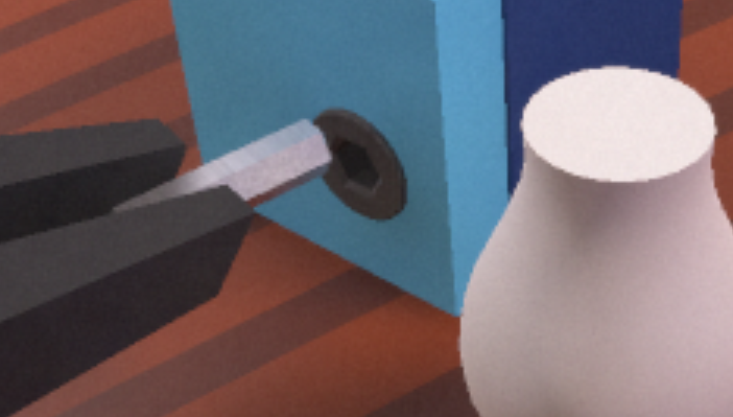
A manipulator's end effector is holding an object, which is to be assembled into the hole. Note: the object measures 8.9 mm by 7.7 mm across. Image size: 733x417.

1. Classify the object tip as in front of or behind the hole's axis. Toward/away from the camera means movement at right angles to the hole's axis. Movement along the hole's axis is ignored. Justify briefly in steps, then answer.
Leading end at (318, 144), hole at (354, 167)
Gap along the axis ≈ 6.9 mm
Pushed straight in, it lands at (349, 122)
Its miss has a component of 23.8 px toward the viewer
Scale that way ≈ 3.59 px/mm
Offset = 23.8 / 3.59 = 6.6 mm
=> In front
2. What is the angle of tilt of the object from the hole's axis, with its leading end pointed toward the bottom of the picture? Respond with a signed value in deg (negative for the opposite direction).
11
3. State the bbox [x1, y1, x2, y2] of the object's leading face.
[306, 122, 331, 166]
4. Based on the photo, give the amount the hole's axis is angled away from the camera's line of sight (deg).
57 deg
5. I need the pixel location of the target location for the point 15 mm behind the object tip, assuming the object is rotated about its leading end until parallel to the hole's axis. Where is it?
(248, 196)
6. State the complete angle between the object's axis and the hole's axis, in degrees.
15 deg
